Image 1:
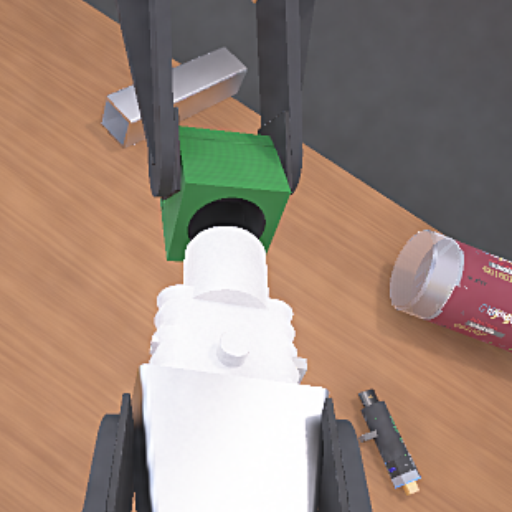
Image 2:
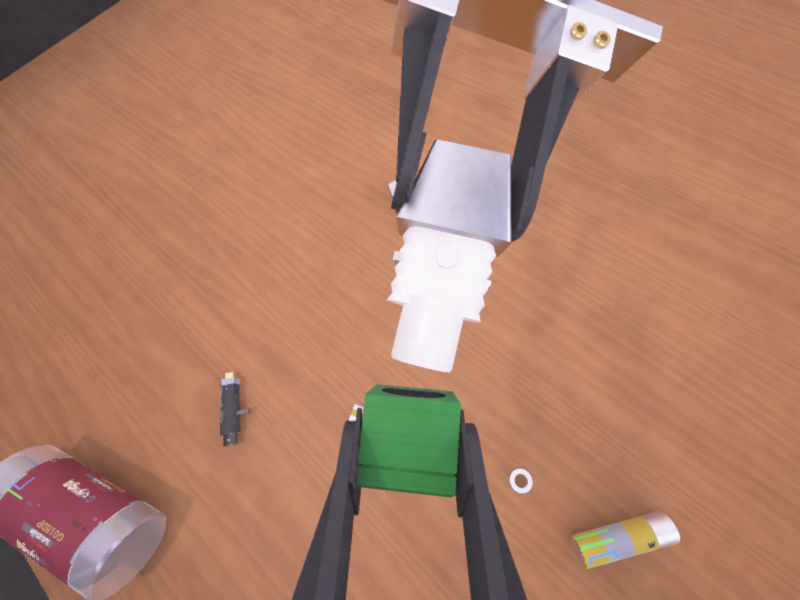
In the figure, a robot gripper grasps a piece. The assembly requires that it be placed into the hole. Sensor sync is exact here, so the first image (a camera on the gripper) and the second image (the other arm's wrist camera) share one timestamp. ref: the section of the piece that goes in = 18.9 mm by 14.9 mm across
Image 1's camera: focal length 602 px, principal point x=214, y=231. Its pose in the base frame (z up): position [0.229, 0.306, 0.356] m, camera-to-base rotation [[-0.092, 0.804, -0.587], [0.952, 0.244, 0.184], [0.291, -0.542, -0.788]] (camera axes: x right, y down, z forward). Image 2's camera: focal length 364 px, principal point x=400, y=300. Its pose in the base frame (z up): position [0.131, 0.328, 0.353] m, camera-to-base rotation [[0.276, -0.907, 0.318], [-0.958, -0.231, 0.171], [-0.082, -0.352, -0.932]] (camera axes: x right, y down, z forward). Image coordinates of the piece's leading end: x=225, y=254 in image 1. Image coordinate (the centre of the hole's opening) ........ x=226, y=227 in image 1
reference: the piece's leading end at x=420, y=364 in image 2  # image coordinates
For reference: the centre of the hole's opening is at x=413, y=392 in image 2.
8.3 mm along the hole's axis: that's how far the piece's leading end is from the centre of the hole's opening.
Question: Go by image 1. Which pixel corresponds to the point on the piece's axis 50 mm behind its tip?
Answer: x=225, y=454

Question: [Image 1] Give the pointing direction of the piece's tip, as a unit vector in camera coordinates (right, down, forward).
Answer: [0.01, -0.66, 0.75]

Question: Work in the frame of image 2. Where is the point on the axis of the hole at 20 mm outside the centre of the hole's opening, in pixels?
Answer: x=418, y=325

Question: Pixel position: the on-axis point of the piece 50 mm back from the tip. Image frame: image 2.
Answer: x=457, y=210

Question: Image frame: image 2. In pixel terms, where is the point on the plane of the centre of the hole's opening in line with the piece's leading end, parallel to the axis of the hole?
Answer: x=418, y=392

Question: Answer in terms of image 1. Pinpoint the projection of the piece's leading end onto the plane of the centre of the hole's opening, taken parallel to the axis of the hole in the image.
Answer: x=220, y=230

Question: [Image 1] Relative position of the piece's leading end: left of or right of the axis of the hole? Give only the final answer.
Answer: Left

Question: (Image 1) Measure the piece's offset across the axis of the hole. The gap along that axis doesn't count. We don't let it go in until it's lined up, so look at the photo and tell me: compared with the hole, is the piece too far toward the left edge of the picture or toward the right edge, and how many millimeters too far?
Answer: Toward the left edge, 1.8 mm

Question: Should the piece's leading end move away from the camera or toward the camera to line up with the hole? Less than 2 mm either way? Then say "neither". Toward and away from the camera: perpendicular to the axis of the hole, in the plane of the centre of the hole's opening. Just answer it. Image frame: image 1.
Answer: neither

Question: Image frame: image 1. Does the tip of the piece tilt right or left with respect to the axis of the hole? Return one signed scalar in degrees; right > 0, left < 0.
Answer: 8

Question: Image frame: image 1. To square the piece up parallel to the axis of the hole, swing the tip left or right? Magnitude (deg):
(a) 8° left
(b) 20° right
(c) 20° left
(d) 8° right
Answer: a

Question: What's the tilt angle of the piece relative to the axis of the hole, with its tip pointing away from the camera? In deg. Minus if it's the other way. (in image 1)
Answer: 4

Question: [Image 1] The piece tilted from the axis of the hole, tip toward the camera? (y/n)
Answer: No

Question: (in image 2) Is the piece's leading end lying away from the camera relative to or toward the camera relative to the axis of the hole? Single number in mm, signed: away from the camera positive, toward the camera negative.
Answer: 1.1
